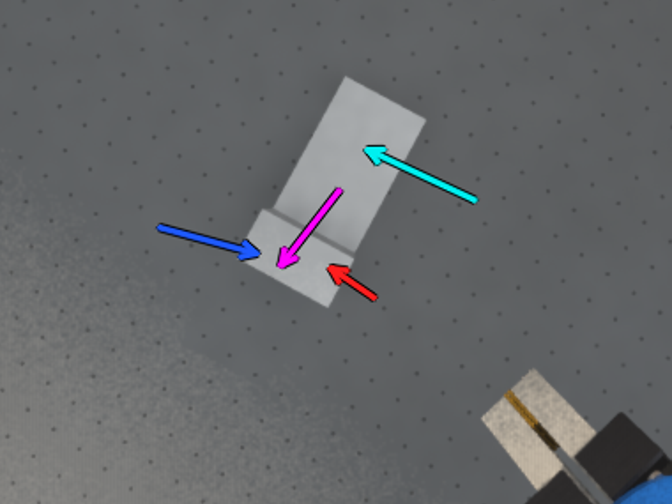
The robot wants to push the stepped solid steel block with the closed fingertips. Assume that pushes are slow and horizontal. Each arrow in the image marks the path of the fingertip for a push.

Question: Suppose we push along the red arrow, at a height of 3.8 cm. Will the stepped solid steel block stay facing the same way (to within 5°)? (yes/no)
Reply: no
